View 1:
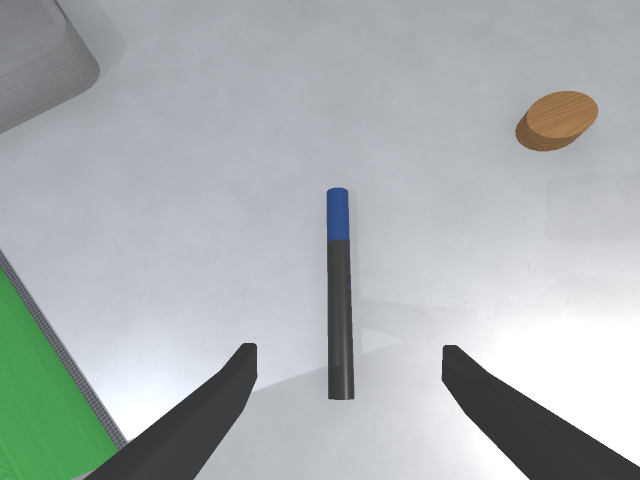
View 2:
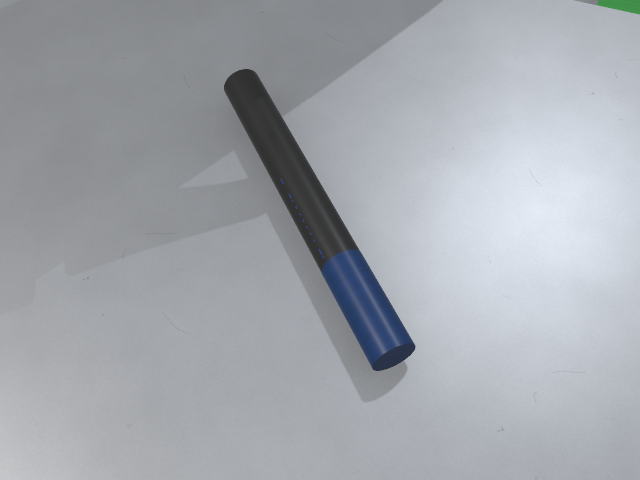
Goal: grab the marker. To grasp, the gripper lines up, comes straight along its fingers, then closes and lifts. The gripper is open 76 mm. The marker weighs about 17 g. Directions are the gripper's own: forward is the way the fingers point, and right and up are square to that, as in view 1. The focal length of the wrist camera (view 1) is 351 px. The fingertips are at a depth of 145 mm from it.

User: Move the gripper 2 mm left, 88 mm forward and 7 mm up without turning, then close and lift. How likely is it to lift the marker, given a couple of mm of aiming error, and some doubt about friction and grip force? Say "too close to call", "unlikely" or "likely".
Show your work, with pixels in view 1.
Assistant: Open fingertips: (279, 294) and (395, 295)
Their height above the table: 11 mm
Way in: clear.
The fingers overlap it by 9 mm from their tips.
Width at the pads: 15 mm
Once gripped, the pads press on it about 5° from head-on.
Weight: about 17 g
Center of mass: (339, 284)
The pads can hold that.
Answer: likely
